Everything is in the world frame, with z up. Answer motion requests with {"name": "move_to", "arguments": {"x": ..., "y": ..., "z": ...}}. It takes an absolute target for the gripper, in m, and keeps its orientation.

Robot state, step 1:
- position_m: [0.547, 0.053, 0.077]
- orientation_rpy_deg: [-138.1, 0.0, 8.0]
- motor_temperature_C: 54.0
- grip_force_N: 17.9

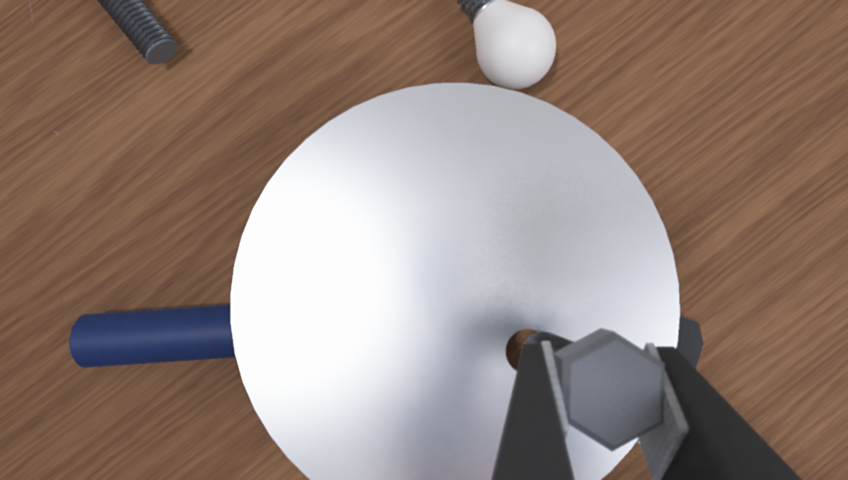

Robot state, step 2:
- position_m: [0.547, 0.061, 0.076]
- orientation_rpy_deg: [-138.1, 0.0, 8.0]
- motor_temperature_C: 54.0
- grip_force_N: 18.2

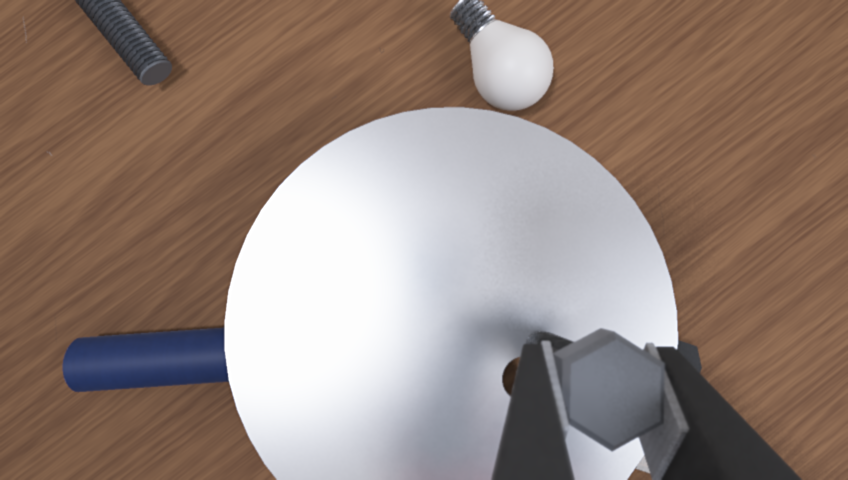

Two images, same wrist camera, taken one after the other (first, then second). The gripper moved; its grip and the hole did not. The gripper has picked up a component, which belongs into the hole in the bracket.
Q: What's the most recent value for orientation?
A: [-138.1, 0.0, 8.0]

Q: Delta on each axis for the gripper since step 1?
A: [0.000, 0.008, -0.001]

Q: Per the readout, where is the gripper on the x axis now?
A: 0.547

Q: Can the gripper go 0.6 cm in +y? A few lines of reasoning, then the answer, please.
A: Now at [0.547, 0.061, 0.076]
Move by [0.000, 0.006, 0.000]
x: 0.547 + 0.000 = 0.547
y: 0.061 + 0.006 = 0.067
z: 0.076 + 0.000 = 0.076
=> {"name": "move_to", "arguments": {"x": 0.547, "y": 0.067, "z": 0.076}}
